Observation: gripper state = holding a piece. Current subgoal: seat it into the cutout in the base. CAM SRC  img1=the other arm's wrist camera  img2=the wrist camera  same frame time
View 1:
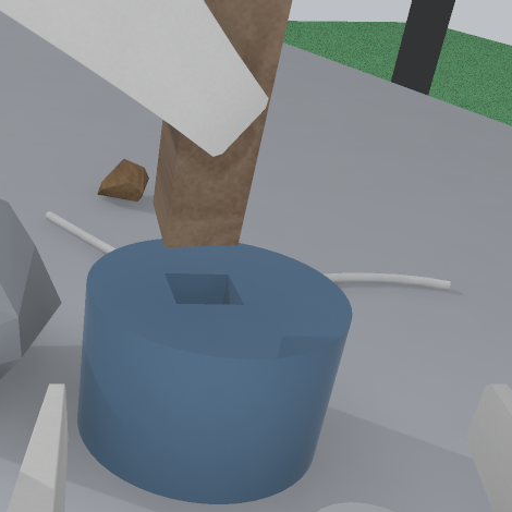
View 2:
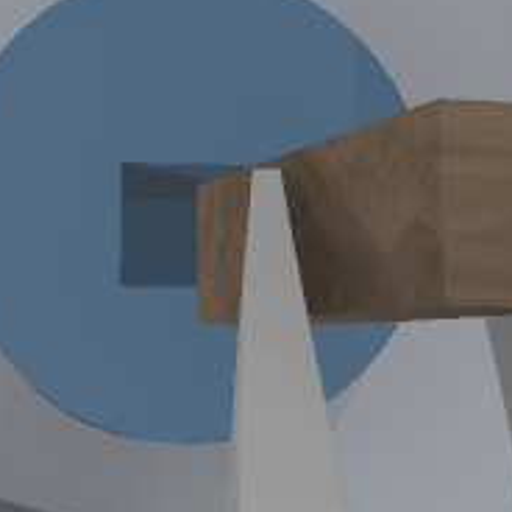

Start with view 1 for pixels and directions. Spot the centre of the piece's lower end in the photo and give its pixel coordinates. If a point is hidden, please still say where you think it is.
(194, 223)
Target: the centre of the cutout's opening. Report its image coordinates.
(203, 288)
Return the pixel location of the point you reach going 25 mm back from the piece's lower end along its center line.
(209, 133)
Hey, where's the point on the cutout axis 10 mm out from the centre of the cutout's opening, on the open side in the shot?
(208, 255)
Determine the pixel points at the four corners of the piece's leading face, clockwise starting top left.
(152, 202), (222, 201), (237, 245), (164, 247)
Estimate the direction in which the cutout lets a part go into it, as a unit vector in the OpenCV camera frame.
[-0.08, 0.83, 0.56]
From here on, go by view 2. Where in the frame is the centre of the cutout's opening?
(182, 224)
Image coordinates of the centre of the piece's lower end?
(262, 256)
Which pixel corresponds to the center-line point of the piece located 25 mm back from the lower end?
(342, 241)
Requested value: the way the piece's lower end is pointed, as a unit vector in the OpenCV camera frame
[-0.27, 0.11, 0.96]
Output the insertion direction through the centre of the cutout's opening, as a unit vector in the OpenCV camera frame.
[-0.02, 0.17, 0.99]
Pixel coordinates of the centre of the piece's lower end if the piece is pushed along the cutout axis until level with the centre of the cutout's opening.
(242, 275)
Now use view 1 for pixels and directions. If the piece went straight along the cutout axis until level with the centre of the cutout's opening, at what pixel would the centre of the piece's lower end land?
(183, 303)
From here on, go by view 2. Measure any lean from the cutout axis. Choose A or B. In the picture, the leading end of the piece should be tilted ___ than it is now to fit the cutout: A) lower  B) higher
A
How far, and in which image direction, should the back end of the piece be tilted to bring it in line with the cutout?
14° to the left
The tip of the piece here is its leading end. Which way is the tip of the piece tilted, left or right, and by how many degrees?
Left, 14 degrees
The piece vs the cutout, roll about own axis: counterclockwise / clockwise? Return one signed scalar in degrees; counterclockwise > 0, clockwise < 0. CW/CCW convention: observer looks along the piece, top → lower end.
1
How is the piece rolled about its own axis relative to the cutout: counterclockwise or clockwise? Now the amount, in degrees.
1 degree counterclockwise
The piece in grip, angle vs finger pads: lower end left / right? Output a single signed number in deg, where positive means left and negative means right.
16
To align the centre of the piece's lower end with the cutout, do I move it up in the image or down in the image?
Up
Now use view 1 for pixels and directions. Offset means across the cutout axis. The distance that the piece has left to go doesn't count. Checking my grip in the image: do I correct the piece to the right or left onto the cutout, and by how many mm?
Right, 4.8 mm
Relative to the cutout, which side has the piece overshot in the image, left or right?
Left
